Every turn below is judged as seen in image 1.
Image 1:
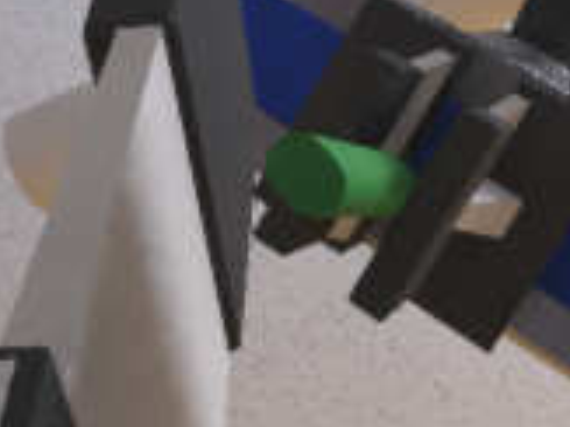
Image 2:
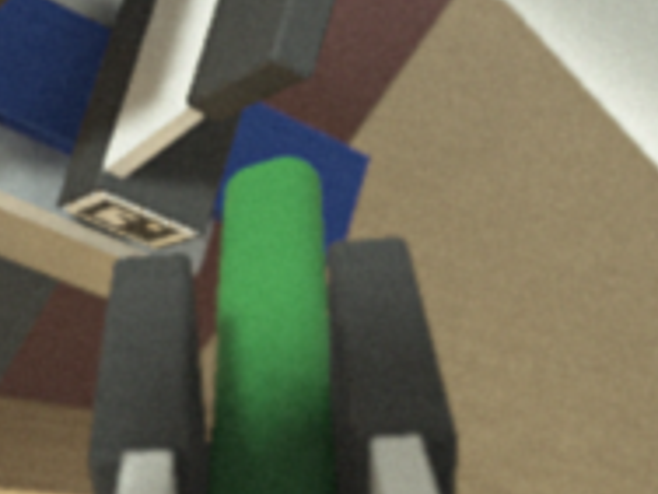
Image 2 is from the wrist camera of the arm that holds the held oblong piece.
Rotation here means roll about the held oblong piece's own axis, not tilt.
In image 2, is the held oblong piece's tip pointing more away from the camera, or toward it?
away
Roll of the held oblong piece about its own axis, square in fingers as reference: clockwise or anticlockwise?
clockwise
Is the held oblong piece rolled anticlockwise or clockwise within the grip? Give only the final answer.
clockwise
